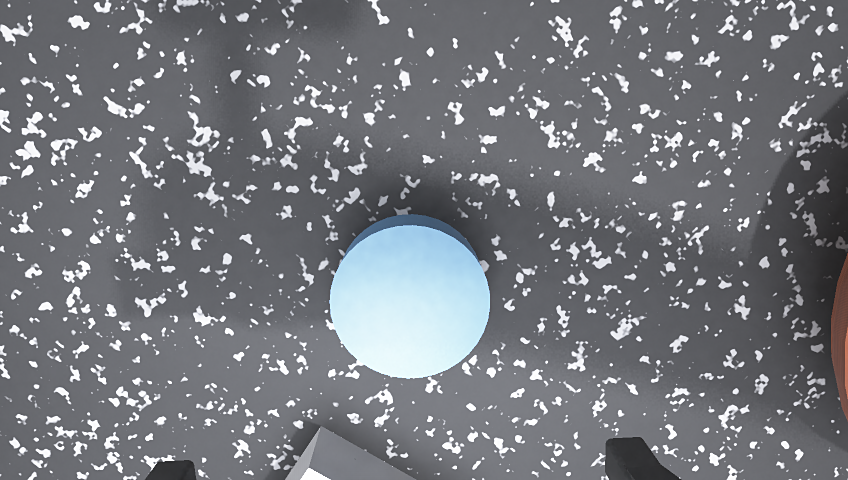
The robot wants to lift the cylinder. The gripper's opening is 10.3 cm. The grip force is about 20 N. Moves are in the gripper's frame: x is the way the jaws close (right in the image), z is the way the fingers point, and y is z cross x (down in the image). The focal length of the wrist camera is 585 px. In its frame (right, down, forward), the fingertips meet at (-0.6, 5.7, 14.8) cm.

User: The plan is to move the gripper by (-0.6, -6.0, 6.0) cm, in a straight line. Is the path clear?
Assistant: Yes.
